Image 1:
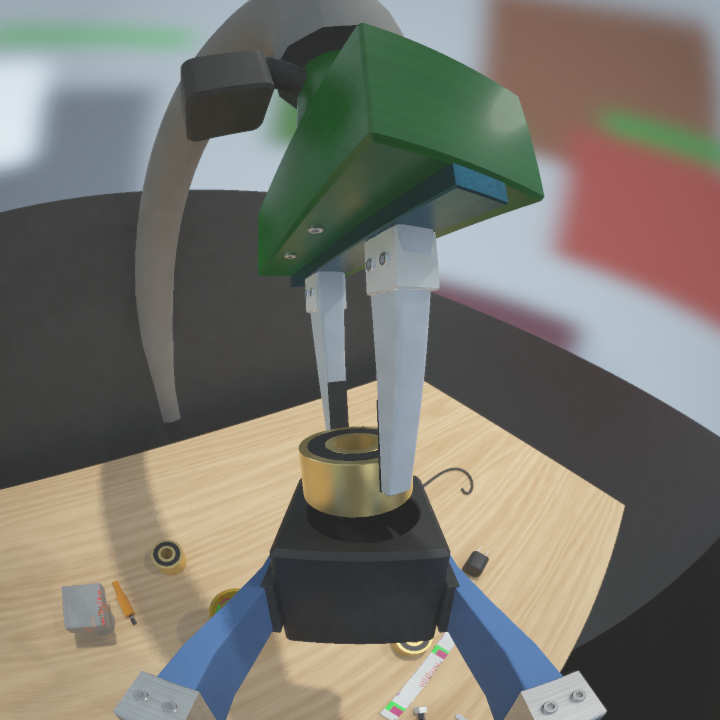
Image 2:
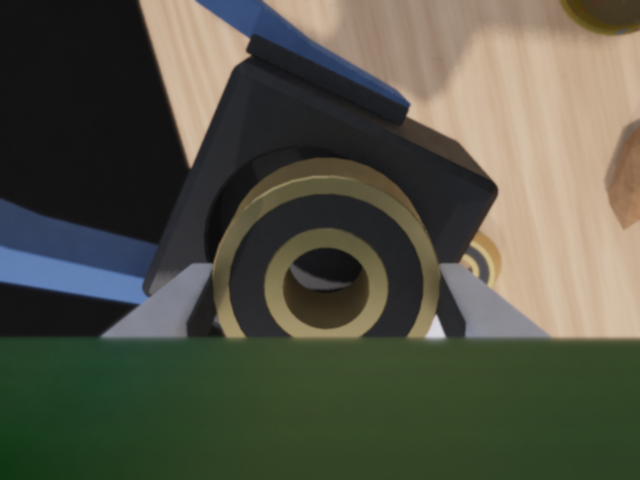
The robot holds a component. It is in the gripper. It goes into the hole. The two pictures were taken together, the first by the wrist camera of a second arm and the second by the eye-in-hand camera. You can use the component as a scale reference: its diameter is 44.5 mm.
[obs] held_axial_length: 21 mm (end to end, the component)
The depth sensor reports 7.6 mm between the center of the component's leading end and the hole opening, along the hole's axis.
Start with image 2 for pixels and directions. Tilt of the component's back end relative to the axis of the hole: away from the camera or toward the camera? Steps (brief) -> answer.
If it were straight, the component would be seen about 20° from end-on
It's seen about 17° from end-on
Its back end leans 20 - 17 = 3° toward the camera, so its leading end points away from the camera
Answer: Toward
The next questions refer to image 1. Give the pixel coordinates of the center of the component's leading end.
(358, 488)
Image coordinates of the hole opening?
(363, 509)
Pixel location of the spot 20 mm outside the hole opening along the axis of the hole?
(363, 465)
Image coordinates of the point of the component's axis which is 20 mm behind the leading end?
(355, 443)
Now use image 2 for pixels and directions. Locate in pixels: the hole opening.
(304, 245)
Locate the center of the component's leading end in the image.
(326, 257)
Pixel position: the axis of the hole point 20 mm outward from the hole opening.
(300, 277)
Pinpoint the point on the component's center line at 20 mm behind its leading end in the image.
(326, 288)
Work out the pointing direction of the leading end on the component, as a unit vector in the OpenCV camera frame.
[0.00, -0.29, 0.96]
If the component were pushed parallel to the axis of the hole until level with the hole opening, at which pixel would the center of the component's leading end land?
(326, 246)
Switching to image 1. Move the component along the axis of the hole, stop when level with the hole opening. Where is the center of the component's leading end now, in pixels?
(358, 504)
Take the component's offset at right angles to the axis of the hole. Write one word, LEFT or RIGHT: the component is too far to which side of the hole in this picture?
LEFT
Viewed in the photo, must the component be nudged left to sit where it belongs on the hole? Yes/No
No
